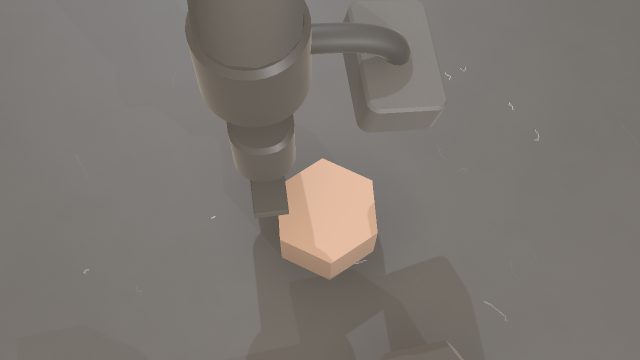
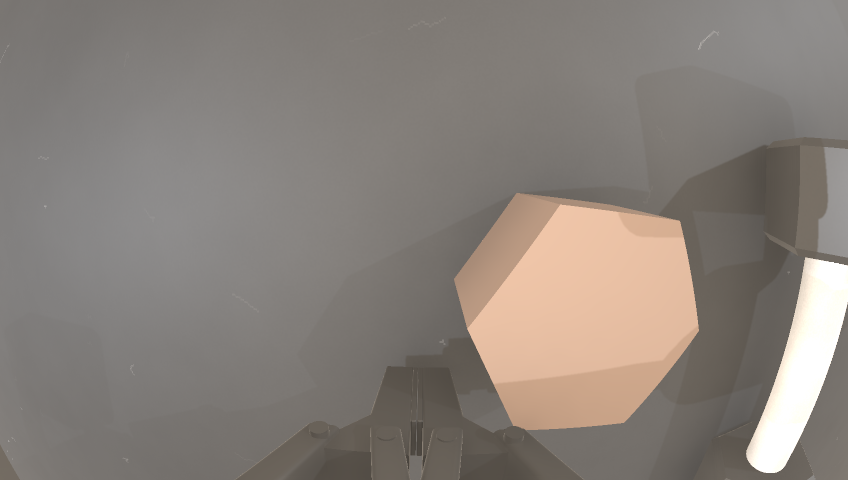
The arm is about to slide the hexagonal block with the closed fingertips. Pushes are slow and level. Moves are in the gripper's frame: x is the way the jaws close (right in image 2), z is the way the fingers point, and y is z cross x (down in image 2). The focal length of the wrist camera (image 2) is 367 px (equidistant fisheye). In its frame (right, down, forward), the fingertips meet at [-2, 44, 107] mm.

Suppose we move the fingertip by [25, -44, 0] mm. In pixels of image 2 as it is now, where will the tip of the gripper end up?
[513, 248]

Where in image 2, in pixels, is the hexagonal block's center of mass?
[574, 305]

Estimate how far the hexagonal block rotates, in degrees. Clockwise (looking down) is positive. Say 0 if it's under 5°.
28
